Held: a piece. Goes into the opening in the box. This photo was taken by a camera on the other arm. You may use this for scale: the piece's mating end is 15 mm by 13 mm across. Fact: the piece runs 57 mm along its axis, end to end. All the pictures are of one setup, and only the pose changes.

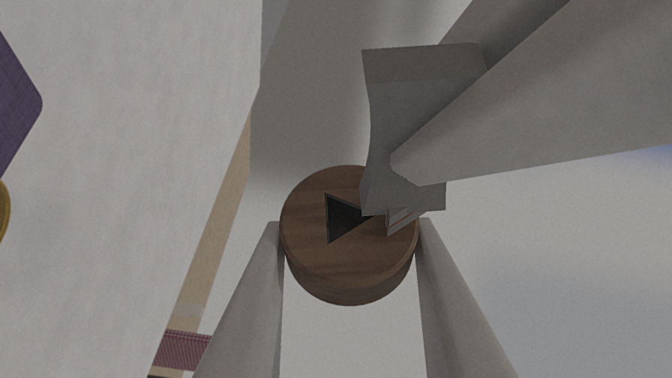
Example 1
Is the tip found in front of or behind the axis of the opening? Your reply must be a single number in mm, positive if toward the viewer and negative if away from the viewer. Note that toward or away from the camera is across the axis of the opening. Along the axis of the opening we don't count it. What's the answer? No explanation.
-2.1
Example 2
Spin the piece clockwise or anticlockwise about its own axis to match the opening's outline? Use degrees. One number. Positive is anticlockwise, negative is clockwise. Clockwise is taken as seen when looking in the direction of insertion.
0
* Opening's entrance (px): [343, 216]
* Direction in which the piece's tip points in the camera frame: [0.02, 0.55, 0.83]
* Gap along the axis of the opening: 0.2 mm

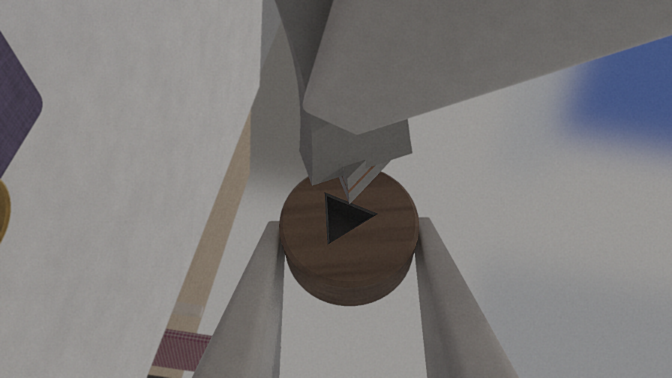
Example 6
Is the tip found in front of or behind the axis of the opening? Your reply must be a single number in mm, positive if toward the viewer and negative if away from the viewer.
5.1
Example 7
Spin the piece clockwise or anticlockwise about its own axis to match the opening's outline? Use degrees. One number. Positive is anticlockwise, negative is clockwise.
-15
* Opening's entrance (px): [343, 216]
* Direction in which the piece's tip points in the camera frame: [0.06, 0.52, 0.85]
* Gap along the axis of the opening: 28.8 mm

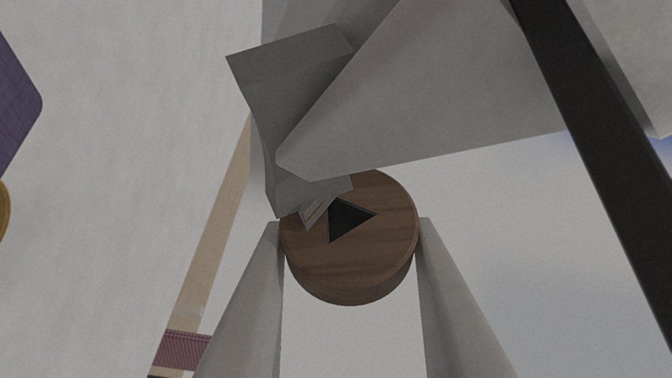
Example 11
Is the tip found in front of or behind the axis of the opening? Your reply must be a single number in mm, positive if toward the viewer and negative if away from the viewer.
-3.7
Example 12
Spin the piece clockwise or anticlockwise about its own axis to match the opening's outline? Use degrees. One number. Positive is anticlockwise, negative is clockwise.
-20
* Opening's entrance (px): [343, 216]
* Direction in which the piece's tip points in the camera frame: [0.02, 0.55, 0.84]
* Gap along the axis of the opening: 1.2 mm

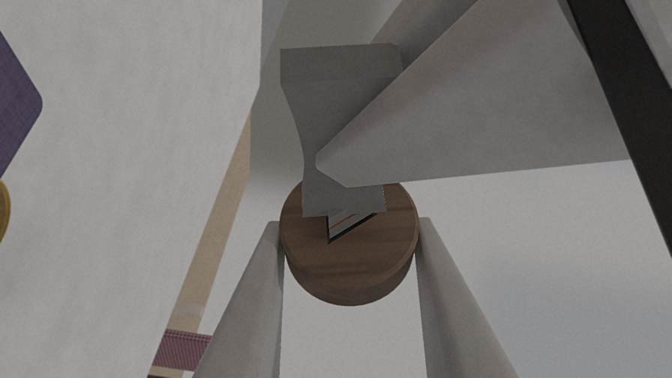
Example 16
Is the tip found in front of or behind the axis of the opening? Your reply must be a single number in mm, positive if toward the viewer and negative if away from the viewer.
0.0
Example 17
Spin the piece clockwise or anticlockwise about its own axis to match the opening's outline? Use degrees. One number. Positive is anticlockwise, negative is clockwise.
0
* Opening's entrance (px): [343, 216]
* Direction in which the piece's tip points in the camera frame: [0.01, 0.56, 0.83]
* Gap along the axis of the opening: 0.6 mm

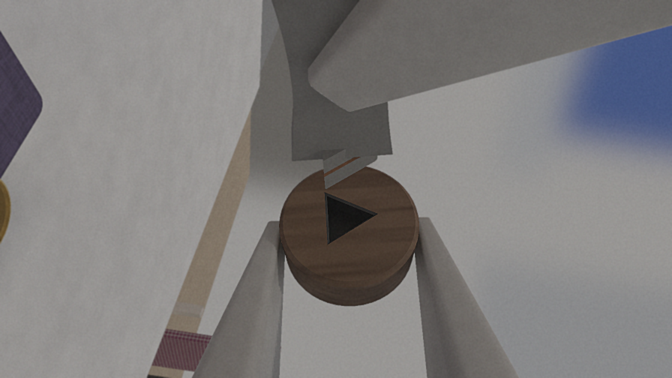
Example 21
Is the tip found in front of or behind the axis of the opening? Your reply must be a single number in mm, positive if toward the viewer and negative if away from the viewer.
0.0
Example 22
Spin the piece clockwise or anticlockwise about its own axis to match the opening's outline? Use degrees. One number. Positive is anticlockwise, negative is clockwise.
0
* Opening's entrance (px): [343, 216]
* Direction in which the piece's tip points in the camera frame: [0.02, 0.56, 0.83]
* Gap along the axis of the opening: 25.6 mm

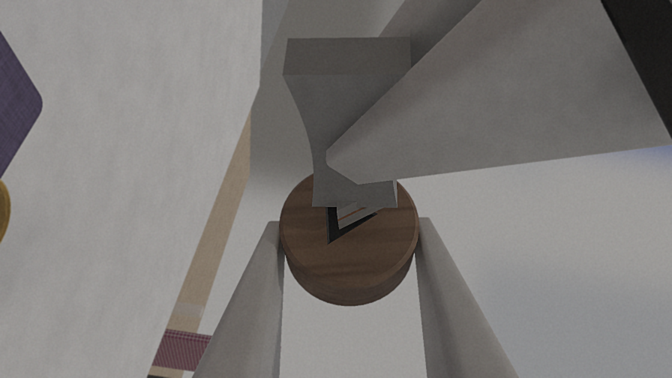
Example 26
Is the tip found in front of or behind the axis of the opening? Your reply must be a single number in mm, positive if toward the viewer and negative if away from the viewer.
-1.1
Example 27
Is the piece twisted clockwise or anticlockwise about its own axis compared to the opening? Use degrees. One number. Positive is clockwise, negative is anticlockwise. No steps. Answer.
6
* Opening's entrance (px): [343, 216]
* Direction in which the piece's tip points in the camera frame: [0.05, 0.52, 0.85]
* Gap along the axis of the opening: 3.4 mm

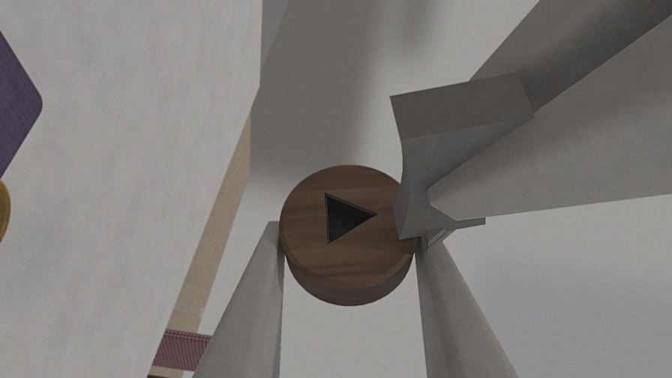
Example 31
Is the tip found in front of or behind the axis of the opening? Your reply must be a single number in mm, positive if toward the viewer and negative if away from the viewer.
0.2
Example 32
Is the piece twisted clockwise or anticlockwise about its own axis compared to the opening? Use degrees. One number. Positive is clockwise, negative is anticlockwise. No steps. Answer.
-4
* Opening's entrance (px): [343, 216]
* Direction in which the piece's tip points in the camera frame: [0.11, 0.45, 0.88]
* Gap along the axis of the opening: 1.5 mm

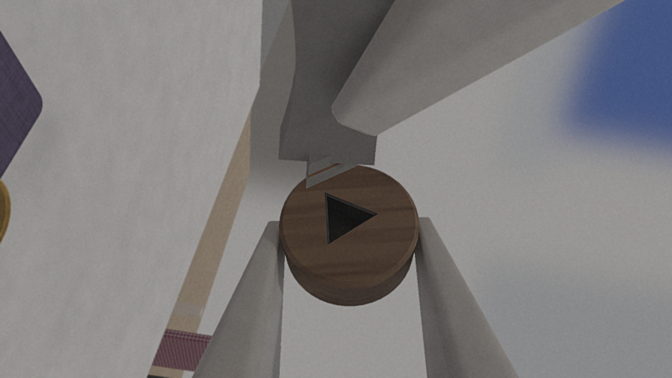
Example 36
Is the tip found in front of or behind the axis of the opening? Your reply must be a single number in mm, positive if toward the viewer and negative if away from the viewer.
-3.0
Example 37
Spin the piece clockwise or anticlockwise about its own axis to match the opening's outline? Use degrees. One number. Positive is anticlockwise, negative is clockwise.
3
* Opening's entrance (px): [343, 216]
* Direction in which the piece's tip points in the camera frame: [-0.14, 0.51, 0.85]
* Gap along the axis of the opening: 21.4 mm
